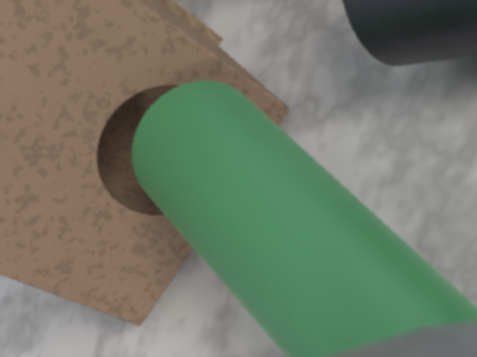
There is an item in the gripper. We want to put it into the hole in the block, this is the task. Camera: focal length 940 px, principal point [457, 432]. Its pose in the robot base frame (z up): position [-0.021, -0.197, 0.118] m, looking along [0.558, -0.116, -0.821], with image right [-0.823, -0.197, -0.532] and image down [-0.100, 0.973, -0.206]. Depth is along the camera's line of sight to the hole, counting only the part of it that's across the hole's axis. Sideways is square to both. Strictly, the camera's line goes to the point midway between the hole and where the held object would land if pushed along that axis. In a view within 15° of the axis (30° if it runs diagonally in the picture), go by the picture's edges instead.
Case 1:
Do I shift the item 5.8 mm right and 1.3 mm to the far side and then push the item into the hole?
Not yet. That move goes the wrong way. Move the item 5.8 mm left and 1.3 mm to the far side. Then slide it straight in.

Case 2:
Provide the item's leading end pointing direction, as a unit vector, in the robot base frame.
[0.84, -0.54, 0.00]

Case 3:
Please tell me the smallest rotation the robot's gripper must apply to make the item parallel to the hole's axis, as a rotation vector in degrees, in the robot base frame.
[0, 0, 0]

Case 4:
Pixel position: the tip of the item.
[199, 148]

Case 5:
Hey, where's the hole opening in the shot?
[166, 152]

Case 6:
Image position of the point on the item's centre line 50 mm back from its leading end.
[320, 273]

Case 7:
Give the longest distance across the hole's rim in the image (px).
139 px

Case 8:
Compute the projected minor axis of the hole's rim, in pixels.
124 px

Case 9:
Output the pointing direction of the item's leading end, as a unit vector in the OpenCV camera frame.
[-0.58, -0.61, 0.53]

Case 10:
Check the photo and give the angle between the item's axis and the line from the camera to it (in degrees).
36°

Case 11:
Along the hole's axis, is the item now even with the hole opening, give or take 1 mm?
No

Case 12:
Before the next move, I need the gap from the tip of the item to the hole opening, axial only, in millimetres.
8.6 mm

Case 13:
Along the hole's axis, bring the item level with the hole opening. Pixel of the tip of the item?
[182, 130]

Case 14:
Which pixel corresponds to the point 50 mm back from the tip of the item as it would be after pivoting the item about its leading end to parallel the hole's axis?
[320, 273]

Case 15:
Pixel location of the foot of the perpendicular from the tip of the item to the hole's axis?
[183, 171]
